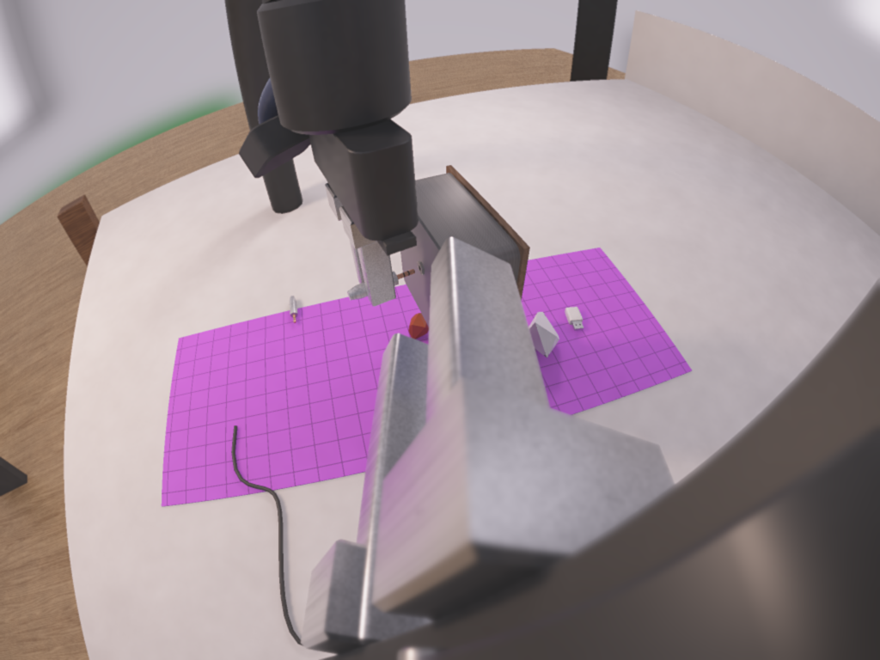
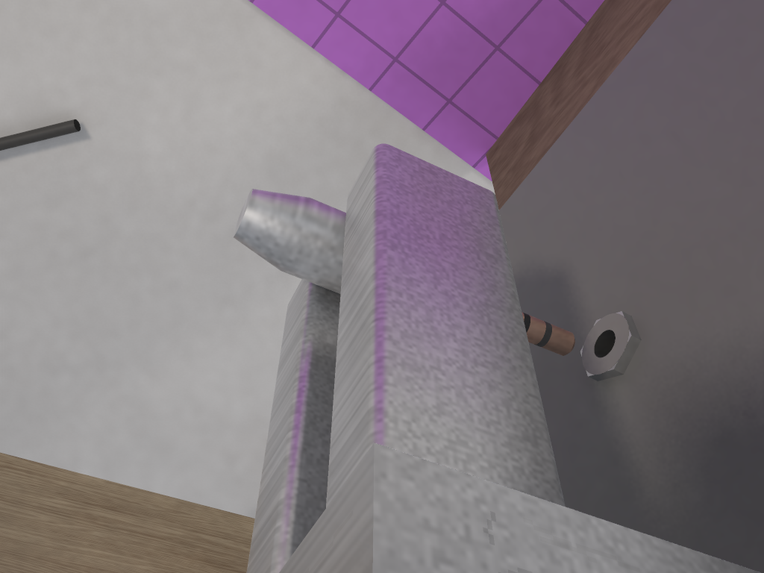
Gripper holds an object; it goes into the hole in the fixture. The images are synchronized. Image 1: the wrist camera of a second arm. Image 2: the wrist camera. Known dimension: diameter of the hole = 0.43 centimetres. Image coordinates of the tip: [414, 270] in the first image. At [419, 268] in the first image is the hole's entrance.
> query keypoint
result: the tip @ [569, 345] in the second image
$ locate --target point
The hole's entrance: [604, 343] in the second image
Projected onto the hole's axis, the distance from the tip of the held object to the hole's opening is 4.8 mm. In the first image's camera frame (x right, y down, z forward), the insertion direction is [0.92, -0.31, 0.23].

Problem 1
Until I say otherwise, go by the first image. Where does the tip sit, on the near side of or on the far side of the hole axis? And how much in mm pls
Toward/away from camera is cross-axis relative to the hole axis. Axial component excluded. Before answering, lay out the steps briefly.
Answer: The first image: tip at [414, 270], hole at [419, 268]
The second image: tip at [569, 345], hole at [604, 343]
Let g be the gap along the axis, d the offset away from the first image's camera, and s the offset downward in the first image
s ≈ 0.8 mm
In the first image it looks 4.2 mm out along the axis: 0.97 g + 0.23 d = 4.2
In the second image it looks 2.4 mm across the axis (down is positive): -0.97 d + 0.23 s = 2.4
Solving: g = 4.9 mm, d = -2.3 mm
=> 2.3 mm to the near side
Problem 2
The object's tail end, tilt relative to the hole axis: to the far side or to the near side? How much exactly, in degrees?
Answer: 3° to the near side
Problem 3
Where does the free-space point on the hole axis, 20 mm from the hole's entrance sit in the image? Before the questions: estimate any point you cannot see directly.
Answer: [392, 276]
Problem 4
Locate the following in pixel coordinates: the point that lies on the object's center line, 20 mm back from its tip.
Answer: [387, 280]
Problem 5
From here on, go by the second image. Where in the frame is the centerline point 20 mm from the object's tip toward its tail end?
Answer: [445, 294]
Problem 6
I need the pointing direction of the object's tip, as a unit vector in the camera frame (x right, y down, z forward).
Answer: [0.89, 0.36, 0.27]
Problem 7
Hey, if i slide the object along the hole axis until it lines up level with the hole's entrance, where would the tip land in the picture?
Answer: [596, 358]
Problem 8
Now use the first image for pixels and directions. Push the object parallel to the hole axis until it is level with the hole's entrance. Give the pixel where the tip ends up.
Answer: [420, 269]
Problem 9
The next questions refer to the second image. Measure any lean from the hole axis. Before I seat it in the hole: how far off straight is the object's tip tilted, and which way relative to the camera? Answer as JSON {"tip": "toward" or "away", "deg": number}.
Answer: {"tip": "toward", "deg": 3}
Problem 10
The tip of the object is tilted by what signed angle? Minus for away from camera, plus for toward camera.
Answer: +3°
